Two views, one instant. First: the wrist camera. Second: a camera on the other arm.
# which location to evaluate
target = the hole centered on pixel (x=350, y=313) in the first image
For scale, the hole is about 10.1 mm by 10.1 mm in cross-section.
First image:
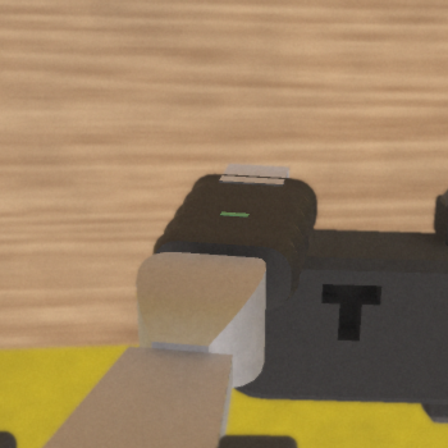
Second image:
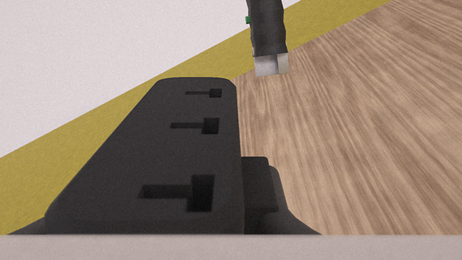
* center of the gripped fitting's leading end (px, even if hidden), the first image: (259, 193)
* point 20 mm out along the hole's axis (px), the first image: (363, 354)
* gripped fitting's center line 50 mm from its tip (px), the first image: (195, 331)
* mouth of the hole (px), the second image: (203, 92)
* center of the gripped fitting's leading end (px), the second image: (271, 74)
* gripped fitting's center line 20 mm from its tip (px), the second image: (264, 9)
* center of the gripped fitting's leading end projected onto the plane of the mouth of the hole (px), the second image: (271, 80)
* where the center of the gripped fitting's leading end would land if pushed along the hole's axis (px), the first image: (259, 191)
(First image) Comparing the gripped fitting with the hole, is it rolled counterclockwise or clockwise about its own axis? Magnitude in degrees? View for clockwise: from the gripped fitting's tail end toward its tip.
counterclockwise, 1°
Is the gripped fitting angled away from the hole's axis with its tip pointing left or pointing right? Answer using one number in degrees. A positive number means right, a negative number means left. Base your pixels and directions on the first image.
+10
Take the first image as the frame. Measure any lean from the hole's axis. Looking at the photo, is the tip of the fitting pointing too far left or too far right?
It's pointing too far right.
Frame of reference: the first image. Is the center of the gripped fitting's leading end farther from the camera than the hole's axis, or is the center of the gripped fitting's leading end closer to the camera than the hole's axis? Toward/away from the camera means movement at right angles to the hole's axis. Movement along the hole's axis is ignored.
closer
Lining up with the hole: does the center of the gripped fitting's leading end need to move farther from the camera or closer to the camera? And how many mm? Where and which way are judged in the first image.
farther, 24.0 mm
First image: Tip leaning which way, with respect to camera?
Toward the camera.
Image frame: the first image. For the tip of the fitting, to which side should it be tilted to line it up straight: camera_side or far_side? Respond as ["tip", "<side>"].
["tip", "far_side"]
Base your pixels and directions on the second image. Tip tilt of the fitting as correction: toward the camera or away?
As correction, the tip should be tilted 9° away from the camera.
